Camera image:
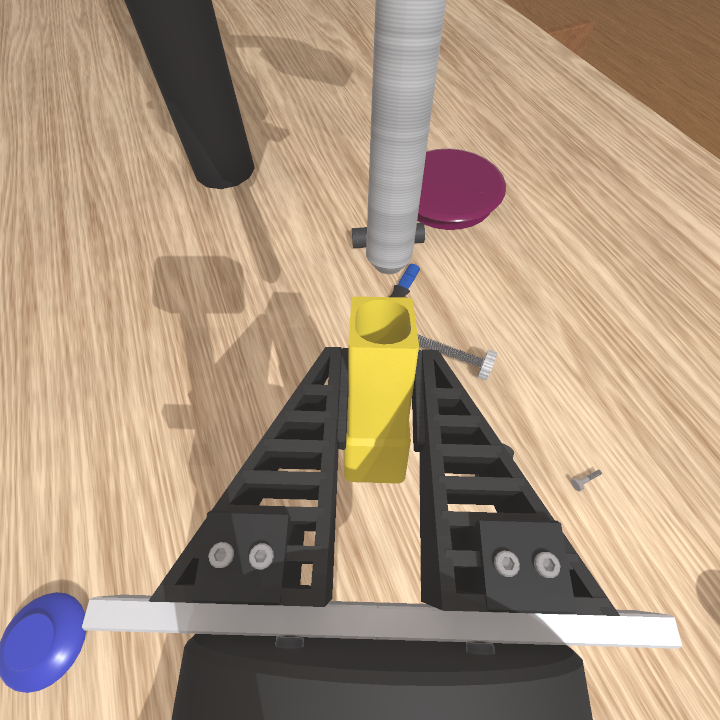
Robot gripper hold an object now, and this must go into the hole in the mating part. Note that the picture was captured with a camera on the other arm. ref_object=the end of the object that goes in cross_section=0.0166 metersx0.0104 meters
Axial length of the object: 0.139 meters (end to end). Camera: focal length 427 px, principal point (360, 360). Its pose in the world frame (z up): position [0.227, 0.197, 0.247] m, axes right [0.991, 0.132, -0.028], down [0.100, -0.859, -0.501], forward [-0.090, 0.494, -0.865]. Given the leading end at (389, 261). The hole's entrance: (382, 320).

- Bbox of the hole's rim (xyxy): [355, 300, 411, 344]
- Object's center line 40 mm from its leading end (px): (406, 60)
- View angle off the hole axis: 55°
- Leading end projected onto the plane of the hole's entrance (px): (384, 332)
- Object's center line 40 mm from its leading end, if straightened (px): (403, 54)
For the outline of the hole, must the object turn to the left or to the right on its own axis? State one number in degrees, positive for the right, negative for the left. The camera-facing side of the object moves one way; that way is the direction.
8
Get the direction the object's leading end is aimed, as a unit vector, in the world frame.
[-0.02, -0.21, -0.98]
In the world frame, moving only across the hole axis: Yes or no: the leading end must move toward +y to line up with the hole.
Yes
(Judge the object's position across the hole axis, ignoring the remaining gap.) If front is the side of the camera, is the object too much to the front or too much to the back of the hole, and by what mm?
Too much to the front, 5.4 mm.
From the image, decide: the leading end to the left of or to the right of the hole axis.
Right
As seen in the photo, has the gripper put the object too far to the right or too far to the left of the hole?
It has put it too far to the right.
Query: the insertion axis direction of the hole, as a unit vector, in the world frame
[0.00, -0.34, -0.94]
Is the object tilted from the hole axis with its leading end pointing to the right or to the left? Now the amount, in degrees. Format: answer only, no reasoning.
Left, 1°
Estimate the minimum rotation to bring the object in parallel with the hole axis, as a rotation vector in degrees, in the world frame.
[-8, -1, 0]
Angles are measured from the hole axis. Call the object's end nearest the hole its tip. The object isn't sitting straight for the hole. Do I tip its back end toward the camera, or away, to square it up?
Away
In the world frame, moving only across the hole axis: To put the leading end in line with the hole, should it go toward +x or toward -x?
-x
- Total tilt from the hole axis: 8°
